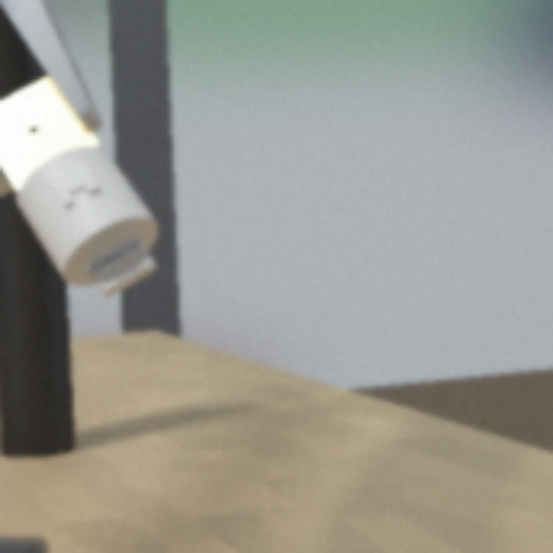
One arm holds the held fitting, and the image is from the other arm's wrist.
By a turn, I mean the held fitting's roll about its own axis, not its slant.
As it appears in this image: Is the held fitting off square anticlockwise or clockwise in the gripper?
Clockwise

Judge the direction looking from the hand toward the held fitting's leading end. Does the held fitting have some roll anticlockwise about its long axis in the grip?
Yes
